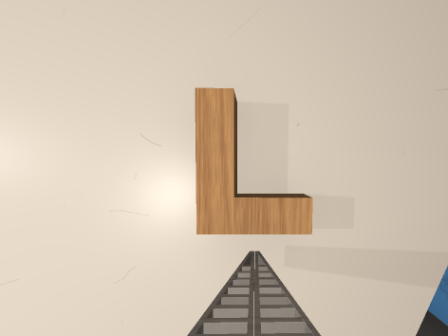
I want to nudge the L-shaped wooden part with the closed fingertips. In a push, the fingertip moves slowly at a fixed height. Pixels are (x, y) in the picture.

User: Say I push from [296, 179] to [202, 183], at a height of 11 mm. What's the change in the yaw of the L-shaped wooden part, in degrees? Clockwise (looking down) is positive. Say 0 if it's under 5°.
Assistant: 0

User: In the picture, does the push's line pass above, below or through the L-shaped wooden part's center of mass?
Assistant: Through it

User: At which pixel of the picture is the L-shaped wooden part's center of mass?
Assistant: [237, 181]

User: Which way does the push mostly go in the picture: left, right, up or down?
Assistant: left
